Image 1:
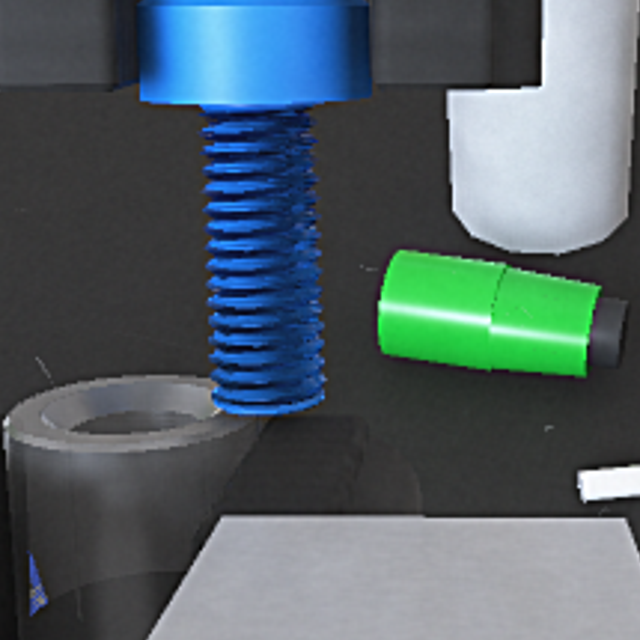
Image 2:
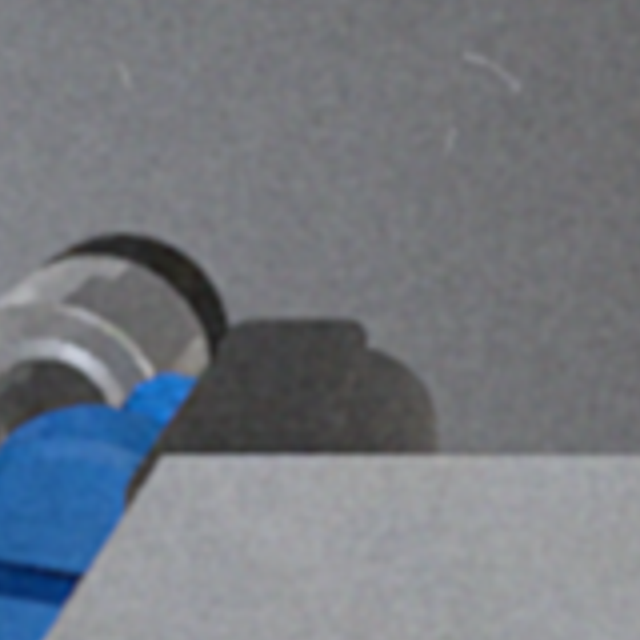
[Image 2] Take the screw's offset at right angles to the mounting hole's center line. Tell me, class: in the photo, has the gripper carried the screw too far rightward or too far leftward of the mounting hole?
It has carried it too far rightward.
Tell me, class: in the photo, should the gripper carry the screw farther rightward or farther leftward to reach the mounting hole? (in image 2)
It should carry it farther leftward.
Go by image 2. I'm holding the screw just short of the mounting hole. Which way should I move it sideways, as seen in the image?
Left.
